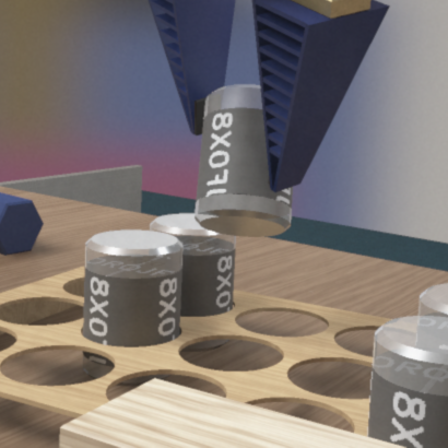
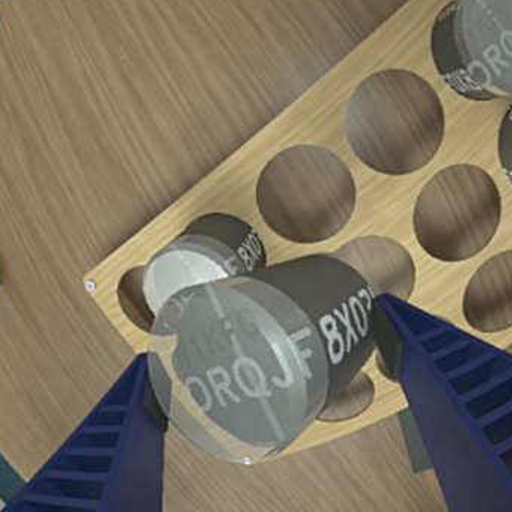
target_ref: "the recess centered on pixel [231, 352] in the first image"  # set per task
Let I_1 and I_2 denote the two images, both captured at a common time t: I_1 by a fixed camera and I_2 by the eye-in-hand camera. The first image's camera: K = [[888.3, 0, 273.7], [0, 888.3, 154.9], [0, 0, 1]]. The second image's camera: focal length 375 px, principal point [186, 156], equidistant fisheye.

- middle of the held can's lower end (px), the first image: [242, 227]
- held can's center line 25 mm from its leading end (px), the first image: [247, 162]
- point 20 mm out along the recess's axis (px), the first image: [234, 297]
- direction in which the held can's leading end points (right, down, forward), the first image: [-0.06, 0.95, -0.31]
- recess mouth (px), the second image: [369, 281]
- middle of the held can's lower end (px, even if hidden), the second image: [326, 313]
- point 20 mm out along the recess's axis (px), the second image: [373, 306]
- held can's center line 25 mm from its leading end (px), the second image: [282, 341]
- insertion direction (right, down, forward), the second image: [0.37, -0.12, 0.92]
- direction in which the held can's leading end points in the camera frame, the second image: [0.69, 0.09, 0.72]
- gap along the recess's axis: 41 mm
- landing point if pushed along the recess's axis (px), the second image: [330, 258]
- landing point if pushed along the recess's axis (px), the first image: [236, 335]
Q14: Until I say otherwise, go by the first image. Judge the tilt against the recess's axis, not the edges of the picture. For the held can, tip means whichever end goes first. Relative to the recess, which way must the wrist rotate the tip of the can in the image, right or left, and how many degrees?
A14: Right, 2 degrees
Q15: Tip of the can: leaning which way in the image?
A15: Left
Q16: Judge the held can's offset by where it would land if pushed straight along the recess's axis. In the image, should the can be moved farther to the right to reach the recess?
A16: No
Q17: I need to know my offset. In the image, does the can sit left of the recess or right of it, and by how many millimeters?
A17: Right of it, 2 mm
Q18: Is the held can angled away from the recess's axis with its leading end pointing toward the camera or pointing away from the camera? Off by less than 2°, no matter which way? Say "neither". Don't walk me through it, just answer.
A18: toward
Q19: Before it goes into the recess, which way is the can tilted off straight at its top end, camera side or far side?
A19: Far side
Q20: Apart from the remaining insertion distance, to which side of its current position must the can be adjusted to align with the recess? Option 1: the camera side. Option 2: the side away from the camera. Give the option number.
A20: 1
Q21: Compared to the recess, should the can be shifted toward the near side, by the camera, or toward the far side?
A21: Toward the near side, 18 mm.
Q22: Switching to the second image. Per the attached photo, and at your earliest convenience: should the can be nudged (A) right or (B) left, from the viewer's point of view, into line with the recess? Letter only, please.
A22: A
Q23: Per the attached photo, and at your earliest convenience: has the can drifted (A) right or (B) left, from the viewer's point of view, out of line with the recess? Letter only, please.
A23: B
